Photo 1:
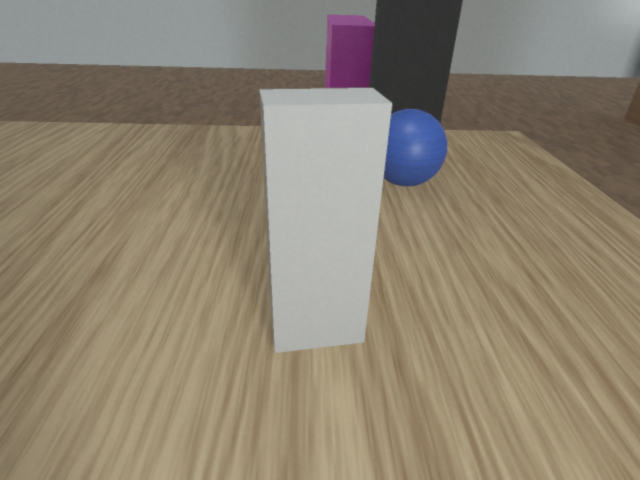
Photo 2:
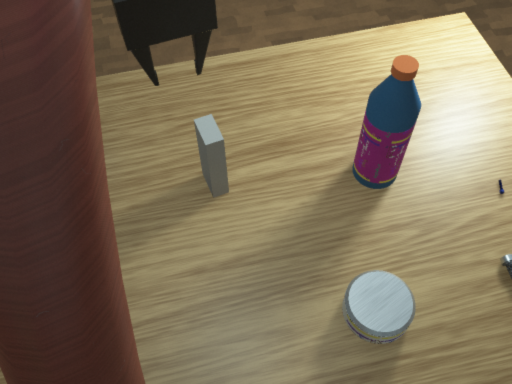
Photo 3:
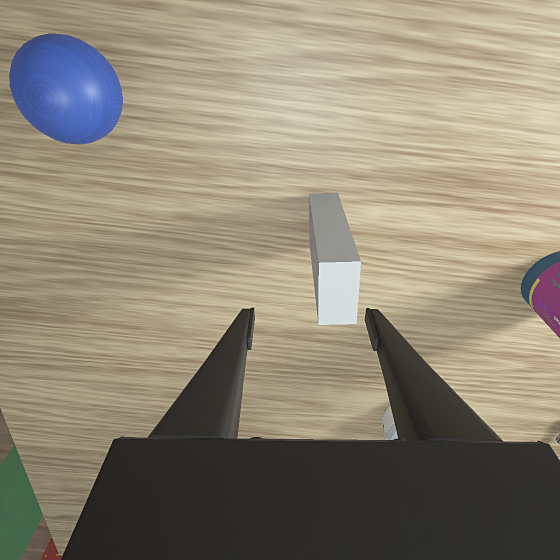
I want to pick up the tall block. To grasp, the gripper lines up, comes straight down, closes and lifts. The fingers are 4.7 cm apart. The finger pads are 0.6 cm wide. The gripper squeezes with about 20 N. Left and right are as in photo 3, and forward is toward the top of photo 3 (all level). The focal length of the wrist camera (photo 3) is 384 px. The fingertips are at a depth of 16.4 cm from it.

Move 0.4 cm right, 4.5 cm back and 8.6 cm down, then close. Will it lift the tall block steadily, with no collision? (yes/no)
no

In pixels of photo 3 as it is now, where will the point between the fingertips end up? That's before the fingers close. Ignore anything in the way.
(307, 291)
